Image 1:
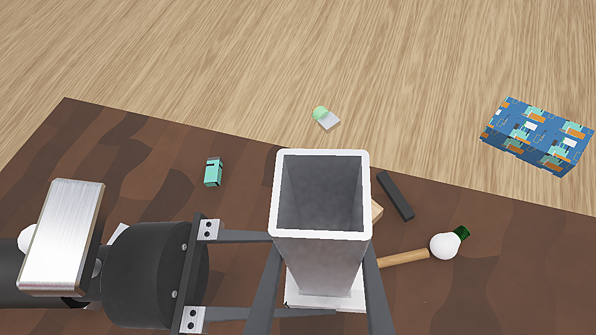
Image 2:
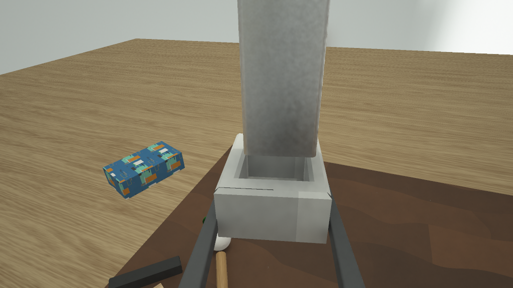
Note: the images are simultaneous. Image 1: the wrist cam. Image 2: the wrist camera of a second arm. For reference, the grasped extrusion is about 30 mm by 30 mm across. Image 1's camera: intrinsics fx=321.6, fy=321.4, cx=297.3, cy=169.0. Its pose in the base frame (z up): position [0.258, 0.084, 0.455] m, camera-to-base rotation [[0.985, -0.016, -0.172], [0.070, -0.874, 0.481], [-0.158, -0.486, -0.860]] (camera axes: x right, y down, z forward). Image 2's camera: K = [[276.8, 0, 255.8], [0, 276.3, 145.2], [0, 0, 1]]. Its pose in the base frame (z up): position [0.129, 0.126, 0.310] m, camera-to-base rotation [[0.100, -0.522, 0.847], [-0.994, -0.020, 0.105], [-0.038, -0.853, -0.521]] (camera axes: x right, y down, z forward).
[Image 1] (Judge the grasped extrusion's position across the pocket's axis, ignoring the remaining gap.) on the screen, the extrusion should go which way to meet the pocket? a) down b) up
b
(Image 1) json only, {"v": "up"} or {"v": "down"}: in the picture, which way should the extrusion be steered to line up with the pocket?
{"v": "up"}
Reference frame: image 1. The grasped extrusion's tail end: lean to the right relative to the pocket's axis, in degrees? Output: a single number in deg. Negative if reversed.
-1
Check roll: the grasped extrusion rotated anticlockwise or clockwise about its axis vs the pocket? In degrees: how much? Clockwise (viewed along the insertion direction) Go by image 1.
0°
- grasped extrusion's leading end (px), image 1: (325, 269)
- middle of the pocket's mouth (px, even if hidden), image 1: (325, 269)
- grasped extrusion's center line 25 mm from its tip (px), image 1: (324, 260)
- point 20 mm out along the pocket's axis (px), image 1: (325, 262)
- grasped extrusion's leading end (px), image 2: (280, 140)
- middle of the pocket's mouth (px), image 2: (275, 159)
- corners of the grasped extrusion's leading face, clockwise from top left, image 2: (251, 126), (311, 128), (316, 157), (243, 155)
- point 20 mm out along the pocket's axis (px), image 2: (275, 120)
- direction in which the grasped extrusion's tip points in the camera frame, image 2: [0.02, 0.89, 0.46]
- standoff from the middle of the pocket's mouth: 10 mm
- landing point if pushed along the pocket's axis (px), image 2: (279, 160)
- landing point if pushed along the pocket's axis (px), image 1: (325, 272)
